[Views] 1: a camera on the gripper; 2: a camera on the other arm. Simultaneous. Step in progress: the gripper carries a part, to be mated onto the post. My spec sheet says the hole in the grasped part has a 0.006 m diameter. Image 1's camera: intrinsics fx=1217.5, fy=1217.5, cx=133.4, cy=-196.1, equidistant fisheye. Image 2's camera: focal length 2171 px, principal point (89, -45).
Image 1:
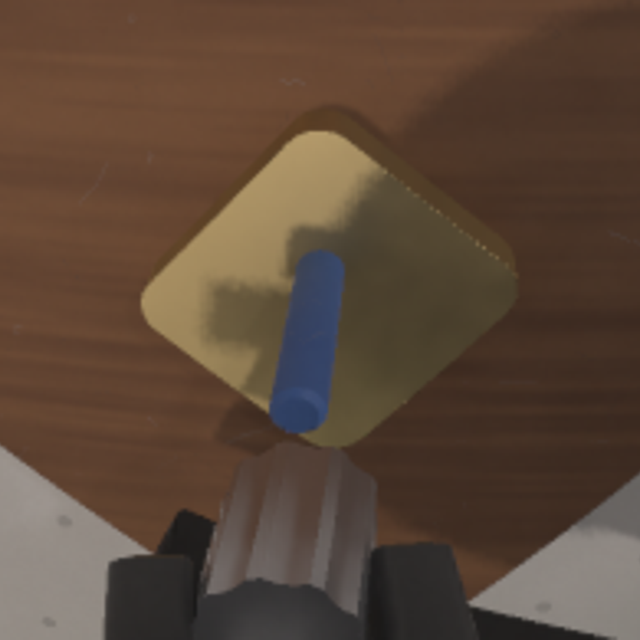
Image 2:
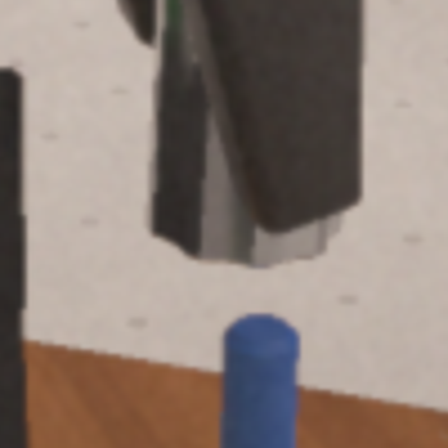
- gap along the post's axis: 10 mm
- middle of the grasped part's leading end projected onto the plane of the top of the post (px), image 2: (237, 343)
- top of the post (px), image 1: (297, 415)
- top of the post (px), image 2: (261, 327)
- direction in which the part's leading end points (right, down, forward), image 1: [0.22, -0.10, 0.97]
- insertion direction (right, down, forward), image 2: [0.00, 0.94, 0.35]

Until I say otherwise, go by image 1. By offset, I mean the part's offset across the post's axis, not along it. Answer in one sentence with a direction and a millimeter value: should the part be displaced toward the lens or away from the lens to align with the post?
It should be displaced 2 mm toward the lens.

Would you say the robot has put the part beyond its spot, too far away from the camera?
Yes
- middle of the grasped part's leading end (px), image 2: (241, 225)
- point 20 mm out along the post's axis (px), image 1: (273, 553)
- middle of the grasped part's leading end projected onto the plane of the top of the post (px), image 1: (311, 437)
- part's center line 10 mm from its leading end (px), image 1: (289, 569)

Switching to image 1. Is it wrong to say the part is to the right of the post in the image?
No

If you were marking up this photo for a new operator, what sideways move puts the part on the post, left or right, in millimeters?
Left, 2 mm
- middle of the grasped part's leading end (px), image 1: (302, 499)
